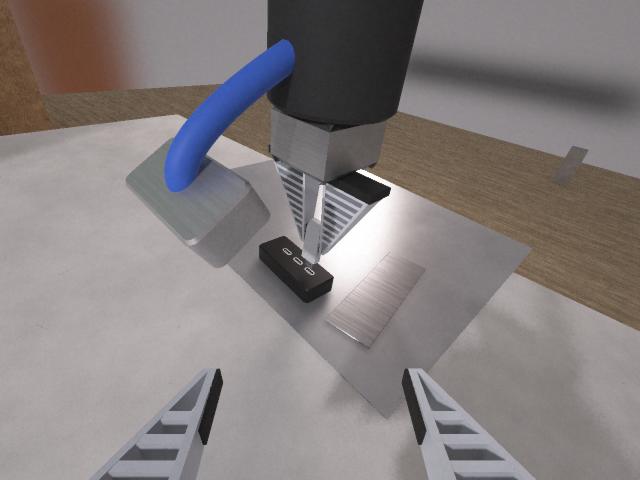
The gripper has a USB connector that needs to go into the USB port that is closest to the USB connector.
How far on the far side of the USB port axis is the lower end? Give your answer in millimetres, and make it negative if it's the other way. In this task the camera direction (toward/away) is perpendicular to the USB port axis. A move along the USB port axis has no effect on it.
-1
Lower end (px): (308, 266)

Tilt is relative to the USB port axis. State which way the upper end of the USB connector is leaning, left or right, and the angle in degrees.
Right, 3 degrees

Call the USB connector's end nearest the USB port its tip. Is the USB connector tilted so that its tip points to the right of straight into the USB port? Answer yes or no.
no

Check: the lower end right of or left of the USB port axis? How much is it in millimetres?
Left, 1 mm
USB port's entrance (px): (309, 271)
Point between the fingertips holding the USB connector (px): (314, 246)

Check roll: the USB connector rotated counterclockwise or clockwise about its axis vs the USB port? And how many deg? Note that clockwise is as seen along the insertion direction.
Hard to tell from this view: probably between 14° clockwise and 21° counterclockwise. A closer look or another angle would help.
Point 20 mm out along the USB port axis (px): (312, 251)
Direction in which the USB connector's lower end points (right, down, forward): [-0.17, 0.85, 0.51]

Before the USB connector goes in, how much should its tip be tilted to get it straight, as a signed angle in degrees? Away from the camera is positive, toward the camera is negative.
+5°
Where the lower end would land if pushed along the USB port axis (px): (308, 271)
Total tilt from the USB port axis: 6°
